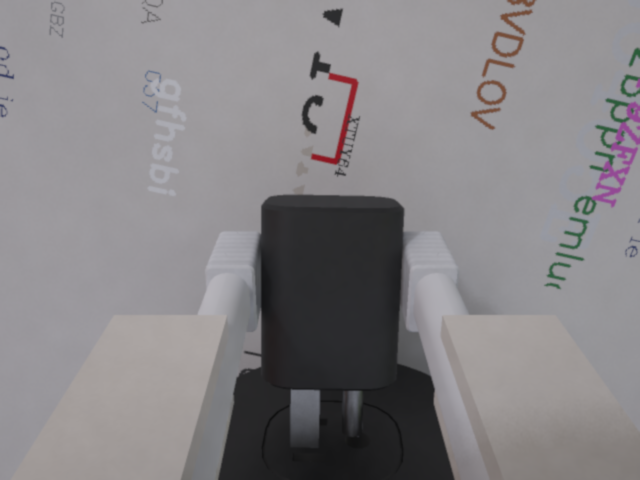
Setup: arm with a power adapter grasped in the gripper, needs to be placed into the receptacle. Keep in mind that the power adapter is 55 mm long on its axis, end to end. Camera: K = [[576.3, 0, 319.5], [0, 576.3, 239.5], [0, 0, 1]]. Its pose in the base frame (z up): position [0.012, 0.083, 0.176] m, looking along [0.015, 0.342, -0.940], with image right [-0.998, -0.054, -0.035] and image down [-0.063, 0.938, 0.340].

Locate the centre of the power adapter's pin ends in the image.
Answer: (326, 433)

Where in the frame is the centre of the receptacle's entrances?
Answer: (332, 439)

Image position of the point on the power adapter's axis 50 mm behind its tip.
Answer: (331, 223)

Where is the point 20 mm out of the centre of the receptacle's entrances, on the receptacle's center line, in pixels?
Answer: (333, 365)

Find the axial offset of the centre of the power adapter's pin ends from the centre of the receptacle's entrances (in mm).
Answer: 1.2 mm

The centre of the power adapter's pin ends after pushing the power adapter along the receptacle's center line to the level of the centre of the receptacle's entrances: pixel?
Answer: (326, 437)

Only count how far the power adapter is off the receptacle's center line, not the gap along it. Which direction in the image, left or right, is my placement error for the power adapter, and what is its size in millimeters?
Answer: Left, 1.4 mm

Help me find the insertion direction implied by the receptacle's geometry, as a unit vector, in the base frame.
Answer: [-0.05, 1.00, 0.00]

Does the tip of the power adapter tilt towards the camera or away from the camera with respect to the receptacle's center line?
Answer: Towards

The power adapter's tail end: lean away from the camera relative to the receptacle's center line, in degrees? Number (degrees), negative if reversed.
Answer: 9.0

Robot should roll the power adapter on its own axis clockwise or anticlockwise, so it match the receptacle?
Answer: clockwise

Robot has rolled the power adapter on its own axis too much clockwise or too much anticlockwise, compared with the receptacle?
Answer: anticlockwise

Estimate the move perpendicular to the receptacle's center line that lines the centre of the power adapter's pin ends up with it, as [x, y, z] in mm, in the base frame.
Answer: [-1.4, -0.1, 0.7]

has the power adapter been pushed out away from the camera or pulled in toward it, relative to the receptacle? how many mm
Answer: pushed out away from the camera, 0.8 mm

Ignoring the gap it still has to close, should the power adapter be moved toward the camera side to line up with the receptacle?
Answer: Yes

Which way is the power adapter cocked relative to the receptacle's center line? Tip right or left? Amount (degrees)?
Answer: Left, 0.6°

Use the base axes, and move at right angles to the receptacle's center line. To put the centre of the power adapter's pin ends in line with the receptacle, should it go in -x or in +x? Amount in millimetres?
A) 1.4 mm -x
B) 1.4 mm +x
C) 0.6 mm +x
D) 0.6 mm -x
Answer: A
